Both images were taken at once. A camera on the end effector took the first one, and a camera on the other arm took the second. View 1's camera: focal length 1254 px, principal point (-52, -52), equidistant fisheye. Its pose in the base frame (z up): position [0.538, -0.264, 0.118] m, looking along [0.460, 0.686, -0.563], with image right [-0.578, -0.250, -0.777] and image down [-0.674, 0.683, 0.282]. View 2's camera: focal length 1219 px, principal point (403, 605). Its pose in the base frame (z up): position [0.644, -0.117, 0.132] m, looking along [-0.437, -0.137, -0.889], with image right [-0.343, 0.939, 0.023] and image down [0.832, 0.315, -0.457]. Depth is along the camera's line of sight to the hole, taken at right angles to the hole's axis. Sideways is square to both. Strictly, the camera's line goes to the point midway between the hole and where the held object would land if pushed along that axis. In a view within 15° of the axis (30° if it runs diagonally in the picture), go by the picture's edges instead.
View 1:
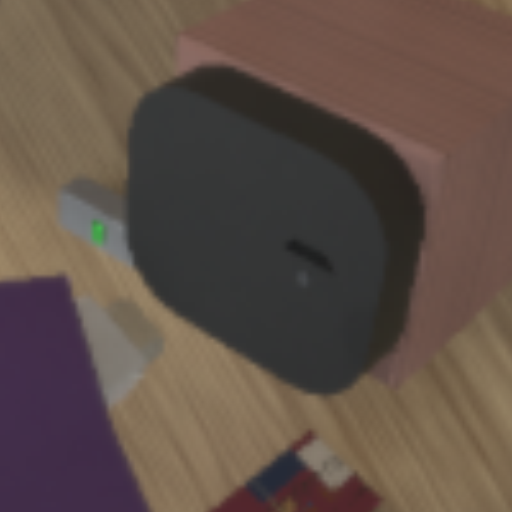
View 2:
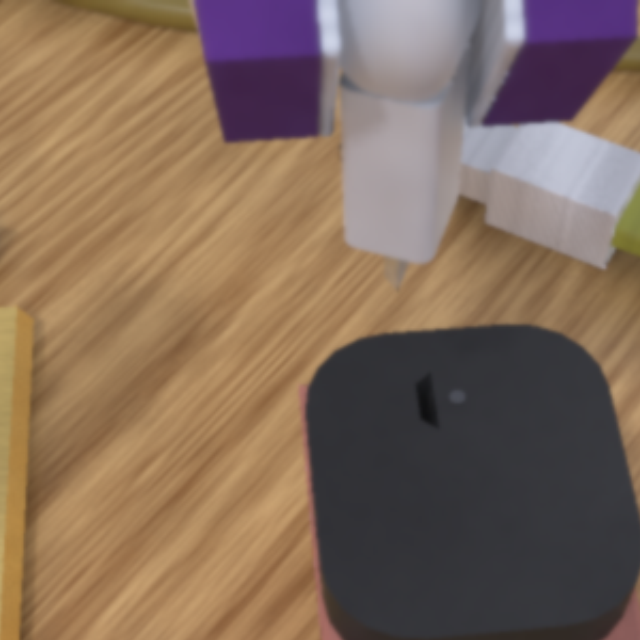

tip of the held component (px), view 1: (144, 321)
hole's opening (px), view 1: (309, 254)
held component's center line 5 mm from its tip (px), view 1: (114, 340)
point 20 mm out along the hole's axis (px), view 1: (208, 326)
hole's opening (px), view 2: (426, 401)
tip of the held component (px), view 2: (400, 261)
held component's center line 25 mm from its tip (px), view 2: (406, 55)
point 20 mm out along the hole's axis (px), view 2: (433, 292)
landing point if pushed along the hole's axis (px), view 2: (395, 422)
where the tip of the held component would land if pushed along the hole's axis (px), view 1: (295, 219)

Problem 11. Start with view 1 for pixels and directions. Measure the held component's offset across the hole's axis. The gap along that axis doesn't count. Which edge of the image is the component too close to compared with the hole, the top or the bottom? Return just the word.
top

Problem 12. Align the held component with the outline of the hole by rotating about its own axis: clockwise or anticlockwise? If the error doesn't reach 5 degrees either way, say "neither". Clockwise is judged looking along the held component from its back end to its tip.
anticlockwise

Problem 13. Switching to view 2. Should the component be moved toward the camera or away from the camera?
away from the camera

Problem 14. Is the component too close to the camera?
Yes.
